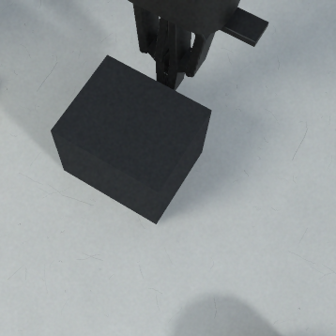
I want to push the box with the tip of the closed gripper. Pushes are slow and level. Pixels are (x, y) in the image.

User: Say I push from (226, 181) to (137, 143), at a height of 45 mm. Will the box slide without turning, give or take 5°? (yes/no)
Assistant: yes
